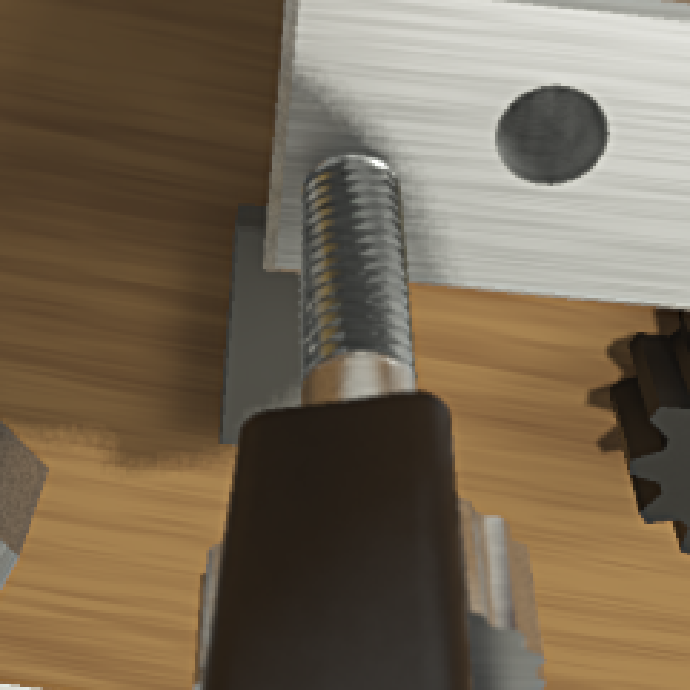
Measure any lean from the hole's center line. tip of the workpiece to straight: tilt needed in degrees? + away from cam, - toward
+13.9°
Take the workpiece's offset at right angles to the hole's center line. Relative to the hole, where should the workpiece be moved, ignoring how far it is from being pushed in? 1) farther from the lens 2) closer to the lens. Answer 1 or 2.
2
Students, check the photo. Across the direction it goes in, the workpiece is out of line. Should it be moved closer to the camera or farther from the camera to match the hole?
Closer
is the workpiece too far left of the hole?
yes
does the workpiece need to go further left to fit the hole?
no
